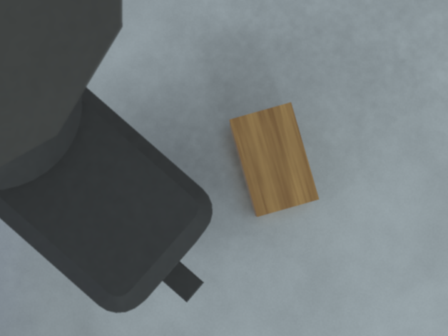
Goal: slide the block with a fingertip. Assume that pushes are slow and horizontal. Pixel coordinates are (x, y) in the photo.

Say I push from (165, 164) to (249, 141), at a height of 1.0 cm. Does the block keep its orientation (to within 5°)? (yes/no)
no

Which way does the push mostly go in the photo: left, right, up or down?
right
